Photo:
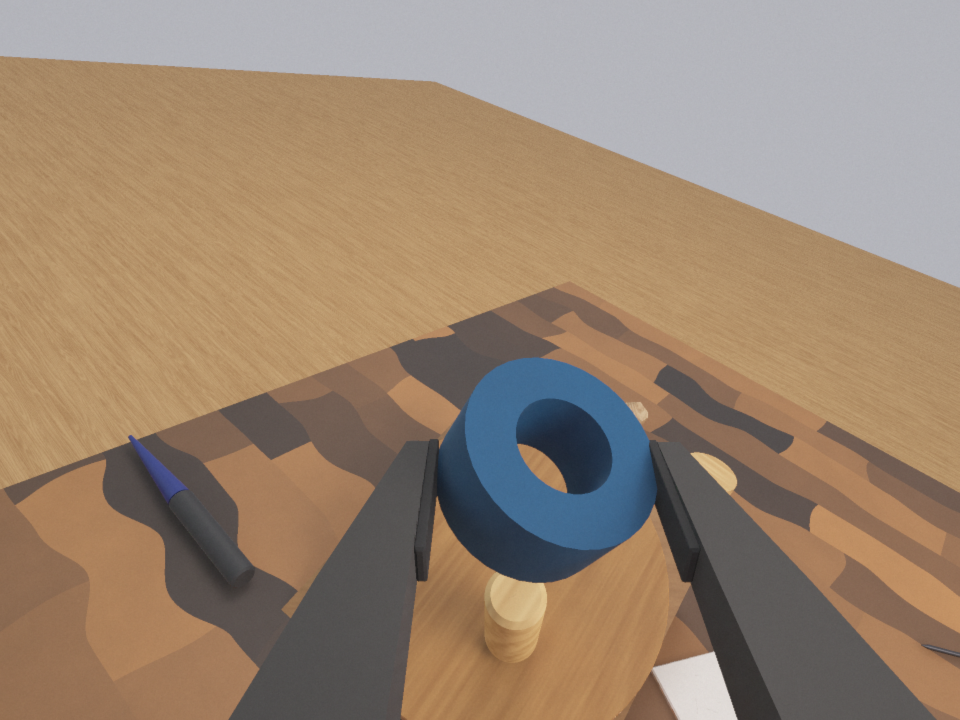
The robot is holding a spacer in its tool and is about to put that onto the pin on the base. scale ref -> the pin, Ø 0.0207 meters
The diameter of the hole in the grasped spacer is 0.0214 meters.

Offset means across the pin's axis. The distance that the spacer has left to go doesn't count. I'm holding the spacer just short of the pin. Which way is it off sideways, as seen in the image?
Left.

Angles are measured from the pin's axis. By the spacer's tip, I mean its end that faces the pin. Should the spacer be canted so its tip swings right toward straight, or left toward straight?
Right

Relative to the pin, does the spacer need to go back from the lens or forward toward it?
Back from the lens, 1.4 mm.
